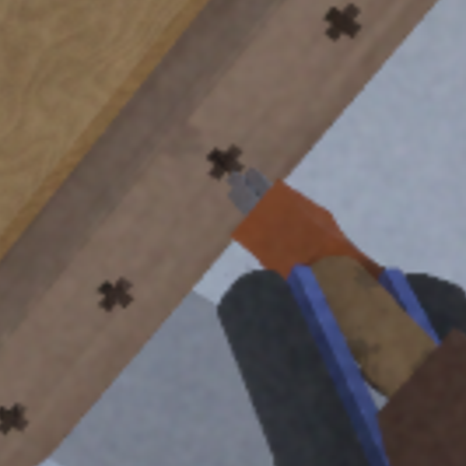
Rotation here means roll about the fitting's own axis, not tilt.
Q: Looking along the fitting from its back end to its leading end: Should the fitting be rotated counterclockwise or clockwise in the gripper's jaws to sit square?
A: counterclockwise
